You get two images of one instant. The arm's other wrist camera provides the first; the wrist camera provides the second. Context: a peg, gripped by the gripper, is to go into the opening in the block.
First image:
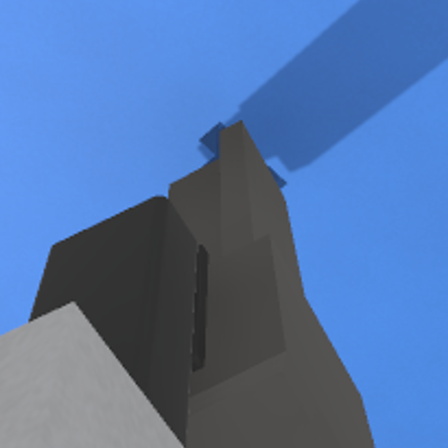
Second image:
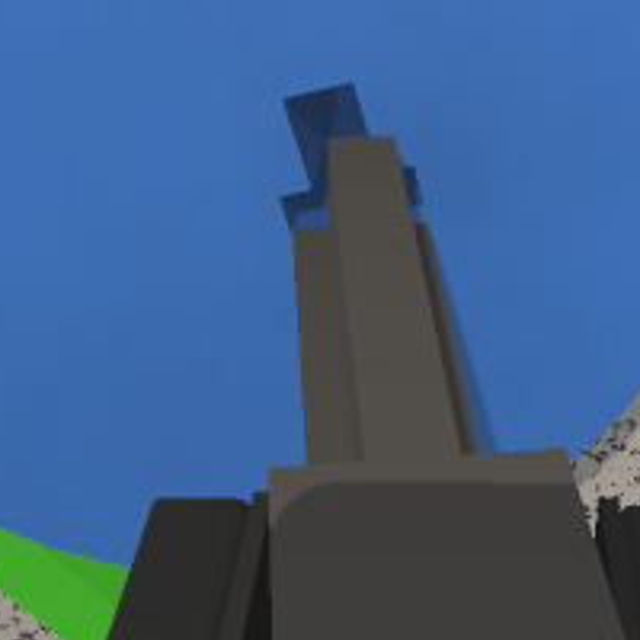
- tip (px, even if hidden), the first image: (221, 179)
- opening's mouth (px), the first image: (219, 181)
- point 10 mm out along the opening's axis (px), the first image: (217, 211)
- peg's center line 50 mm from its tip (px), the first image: (224, 308)
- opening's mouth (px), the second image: (338, 156)
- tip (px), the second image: (360, 193)
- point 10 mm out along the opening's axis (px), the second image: (329, 184)
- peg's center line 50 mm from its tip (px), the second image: (400, 460)
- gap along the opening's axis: 6 mm
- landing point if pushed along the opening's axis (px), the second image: (364, 176)
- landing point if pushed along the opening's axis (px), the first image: (223, 162)
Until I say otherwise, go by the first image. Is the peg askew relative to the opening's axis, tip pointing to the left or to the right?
left
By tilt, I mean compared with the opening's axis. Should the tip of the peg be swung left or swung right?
It should be swung right.
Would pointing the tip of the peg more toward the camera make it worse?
No
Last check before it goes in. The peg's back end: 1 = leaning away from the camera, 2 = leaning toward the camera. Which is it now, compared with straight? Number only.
2
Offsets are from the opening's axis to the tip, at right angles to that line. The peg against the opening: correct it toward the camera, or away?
away
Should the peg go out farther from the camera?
Yes
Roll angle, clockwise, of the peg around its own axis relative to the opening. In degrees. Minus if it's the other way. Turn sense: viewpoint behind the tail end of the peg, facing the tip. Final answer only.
16
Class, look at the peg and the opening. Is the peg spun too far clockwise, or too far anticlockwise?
clockwise
